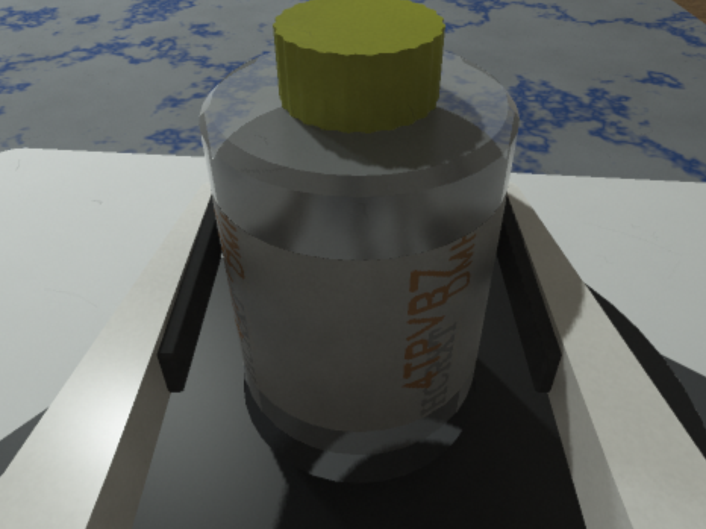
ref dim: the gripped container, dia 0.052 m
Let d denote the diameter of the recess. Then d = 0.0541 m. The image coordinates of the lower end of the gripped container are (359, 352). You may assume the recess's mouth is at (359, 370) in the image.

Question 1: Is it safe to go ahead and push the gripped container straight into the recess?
Yes. It's lined up and straight, so guide it straight in.
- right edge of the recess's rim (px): (473, 370)
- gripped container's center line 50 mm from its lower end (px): (359, 172)
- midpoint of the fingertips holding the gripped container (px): (359, 196)
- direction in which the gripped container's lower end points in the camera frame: [0.00, 0.81, 0.59]
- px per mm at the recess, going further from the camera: 3.5
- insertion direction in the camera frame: [0.00, 0.81, 0.59]
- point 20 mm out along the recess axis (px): (359, 312)
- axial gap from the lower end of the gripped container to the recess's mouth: 6.4 mm
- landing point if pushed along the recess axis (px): (359, 370)
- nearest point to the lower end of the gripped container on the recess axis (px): (359, 353)
